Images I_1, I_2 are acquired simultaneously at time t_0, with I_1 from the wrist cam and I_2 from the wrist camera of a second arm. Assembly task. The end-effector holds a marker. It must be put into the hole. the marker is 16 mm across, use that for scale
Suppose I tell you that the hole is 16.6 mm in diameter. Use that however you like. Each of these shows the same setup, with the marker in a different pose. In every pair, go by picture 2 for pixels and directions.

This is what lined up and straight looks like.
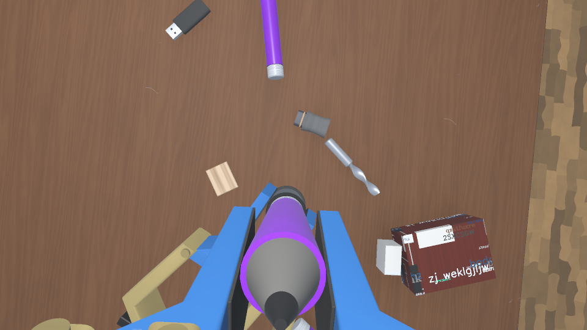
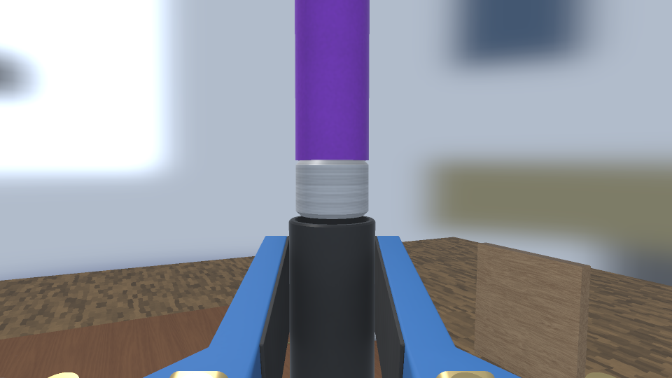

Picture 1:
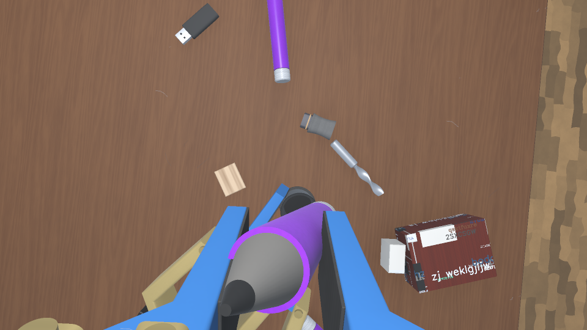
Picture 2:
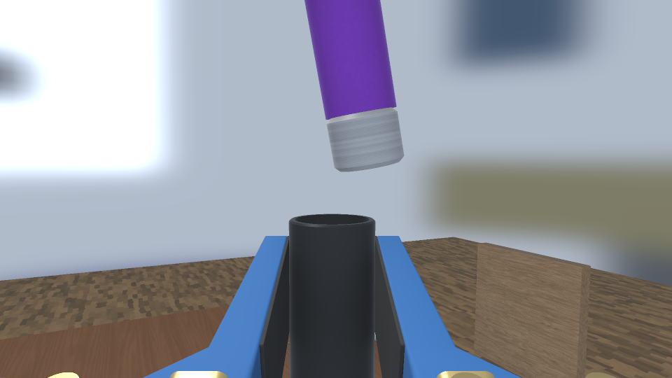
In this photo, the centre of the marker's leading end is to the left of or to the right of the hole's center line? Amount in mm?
right, 8.4 mm
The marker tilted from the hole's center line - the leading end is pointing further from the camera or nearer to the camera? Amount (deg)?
further, 5 degrees

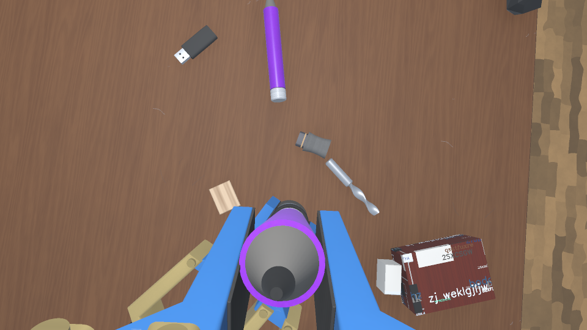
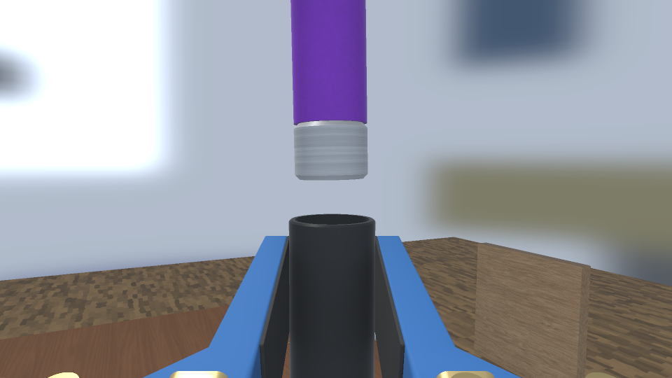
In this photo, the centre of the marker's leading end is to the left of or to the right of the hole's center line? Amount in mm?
left, 0.2 mm
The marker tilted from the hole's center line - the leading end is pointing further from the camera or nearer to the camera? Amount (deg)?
0 degrees

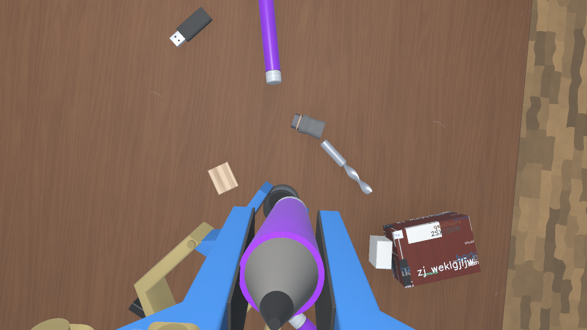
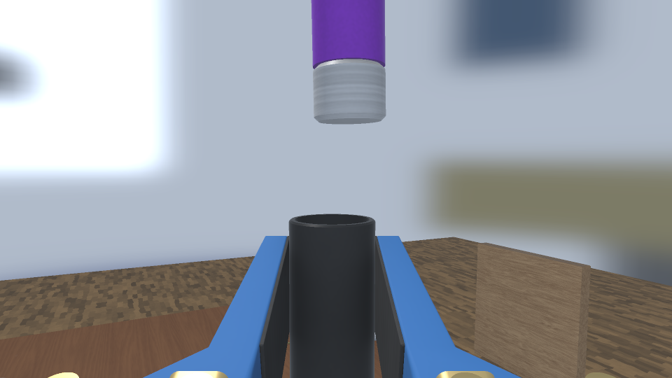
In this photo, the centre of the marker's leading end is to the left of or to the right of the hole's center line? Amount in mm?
right, 3.9 mm
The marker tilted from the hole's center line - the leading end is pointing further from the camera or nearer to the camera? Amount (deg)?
further, 1 degree

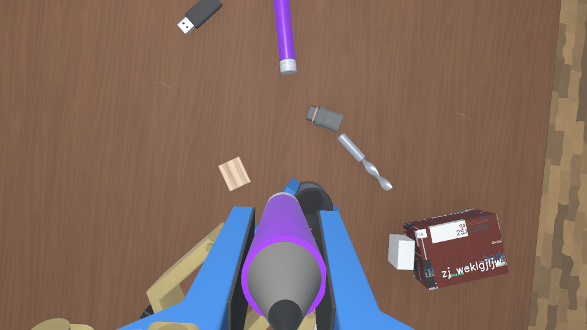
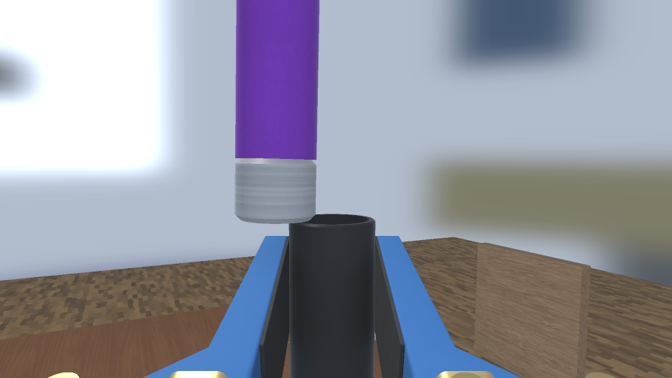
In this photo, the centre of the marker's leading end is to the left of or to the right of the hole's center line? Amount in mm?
left, 11.8 mm
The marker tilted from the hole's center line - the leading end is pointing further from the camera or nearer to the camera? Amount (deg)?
0 degrees
